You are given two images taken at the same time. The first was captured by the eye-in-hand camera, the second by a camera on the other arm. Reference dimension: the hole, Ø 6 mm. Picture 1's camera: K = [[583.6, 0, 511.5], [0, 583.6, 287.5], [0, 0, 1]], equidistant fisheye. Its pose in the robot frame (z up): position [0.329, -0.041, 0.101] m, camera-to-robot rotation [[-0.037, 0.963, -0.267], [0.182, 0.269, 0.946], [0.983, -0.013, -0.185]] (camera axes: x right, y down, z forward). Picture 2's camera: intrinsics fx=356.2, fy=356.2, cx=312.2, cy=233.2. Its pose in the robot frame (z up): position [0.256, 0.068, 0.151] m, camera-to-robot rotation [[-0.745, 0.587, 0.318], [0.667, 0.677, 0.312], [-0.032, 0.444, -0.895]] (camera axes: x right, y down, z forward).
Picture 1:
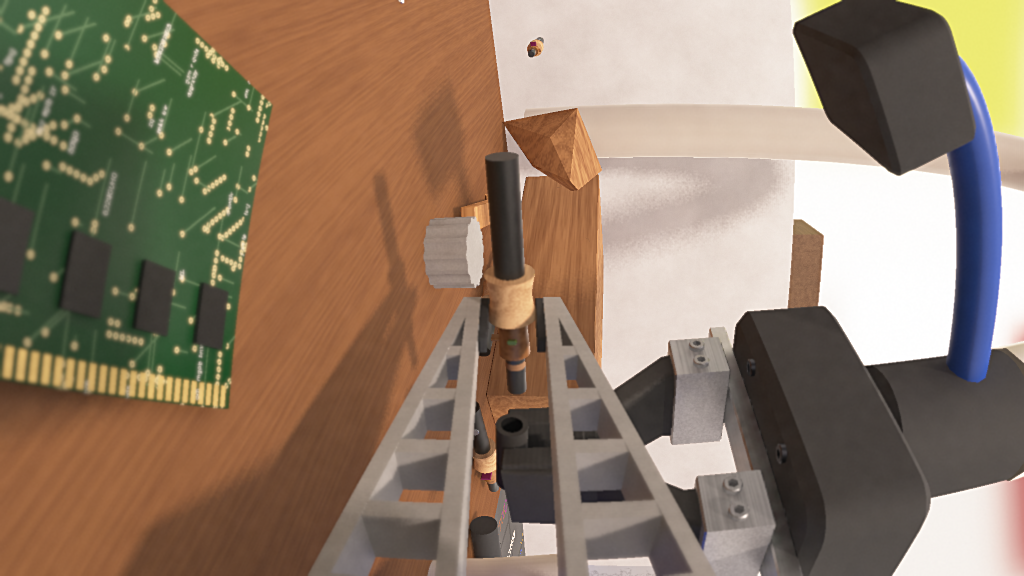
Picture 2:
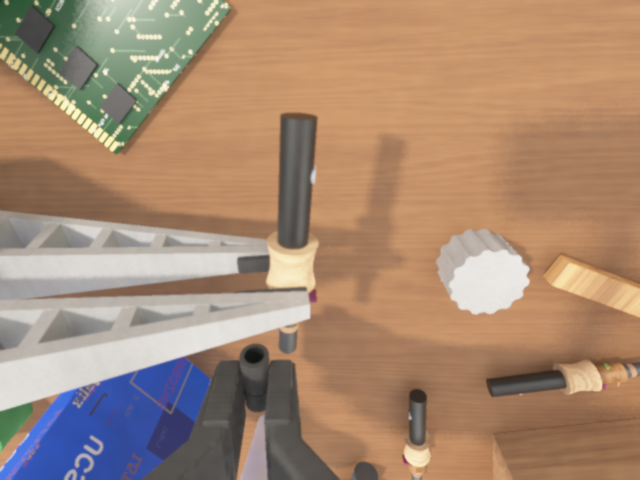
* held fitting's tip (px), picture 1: [517, 389]
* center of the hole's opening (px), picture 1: [512, 424]
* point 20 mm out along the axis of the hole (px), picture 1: [513, 367]
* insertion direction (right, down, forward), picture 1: [-0.02, 0.85, 0.52]
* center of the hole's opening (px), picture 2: [254, 355]
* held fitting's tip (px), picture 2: [287, 347]
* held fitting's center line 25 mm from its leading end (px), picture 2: [291, 277]
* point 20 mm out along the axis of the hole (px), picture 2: [249, 307]
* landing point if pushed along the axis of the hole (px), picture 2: [287, 356]
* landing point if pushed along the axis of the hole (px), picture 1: [516, 400]
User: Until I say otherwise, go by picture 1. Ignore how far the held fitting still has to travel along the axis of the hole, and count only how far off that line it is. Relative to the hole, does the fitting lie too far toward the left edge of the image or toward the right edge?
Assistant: It lies too far toward the right edge.
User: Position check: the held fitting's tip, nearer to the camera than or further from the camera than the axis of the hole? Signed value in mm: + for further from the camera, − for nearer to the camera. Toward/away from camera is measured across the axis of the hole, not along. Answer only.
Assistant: 10.0
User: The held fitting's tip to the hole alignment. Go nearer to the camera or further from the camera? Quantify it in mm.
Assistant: 10.0 mm nearer
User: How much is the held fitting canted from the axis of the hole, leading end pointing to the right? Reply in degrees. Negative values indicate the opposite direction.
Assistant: 4.2
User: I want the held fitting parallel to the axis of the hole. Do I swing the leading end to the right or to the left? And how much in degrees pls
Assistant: 4.2 degrees left
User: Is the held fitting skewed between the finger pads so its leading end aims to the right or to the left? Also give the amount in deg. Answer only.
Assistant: 3.2 degrees right
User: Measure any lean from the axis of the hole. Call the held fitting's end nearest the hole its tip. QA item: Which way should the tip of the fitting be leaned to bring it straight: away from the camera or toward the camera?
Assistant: The tip should be leaned 3.0° away from the camera.
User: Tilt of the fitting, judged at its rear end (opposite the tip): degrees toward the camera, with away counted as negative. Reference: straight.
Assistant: -3.0°
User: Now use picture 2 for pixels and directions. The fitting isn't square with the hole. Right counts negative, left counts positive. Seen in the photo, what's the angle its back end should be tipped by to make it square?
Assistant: 3.2°
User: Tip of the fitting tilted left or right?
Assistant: Left
